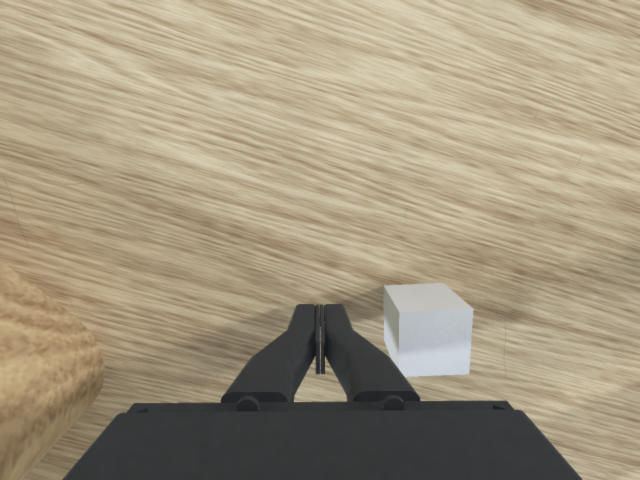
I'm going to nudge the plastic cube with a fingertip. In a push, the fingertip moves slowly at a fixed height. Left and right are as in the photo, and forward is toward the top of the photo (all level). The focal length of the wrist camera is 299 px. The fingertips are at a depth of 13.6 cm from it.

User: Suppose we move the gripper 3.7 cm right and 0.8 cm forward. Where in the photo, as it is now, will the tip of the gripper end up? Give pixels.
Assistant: (402, 300)

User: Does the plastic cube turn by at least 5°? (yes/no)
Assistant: yes
